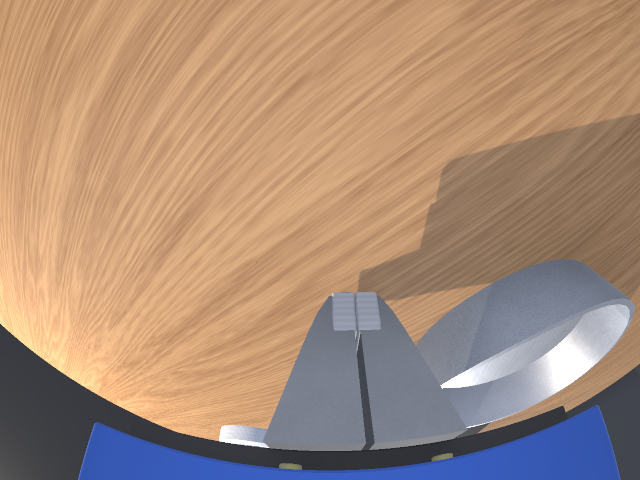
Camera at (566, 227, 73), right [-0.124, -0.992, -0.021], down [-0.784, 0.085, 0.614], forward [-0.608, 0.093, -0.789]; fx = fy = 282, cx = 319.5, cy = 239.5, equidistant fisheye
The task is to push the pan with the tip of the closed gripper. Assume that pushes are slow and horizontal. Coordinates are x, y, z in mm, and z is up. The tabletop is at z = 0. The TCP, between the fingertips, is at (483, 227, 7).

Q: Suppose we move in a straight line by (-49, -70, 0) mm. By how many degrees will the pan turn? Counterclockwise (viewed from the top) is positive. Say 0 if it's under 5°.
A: 0

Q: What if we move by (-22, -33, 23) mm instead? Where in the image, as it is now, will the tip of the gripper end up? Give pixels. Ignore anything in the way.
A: (442, 376)

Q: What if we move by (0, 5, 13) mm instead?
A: (339, 337)
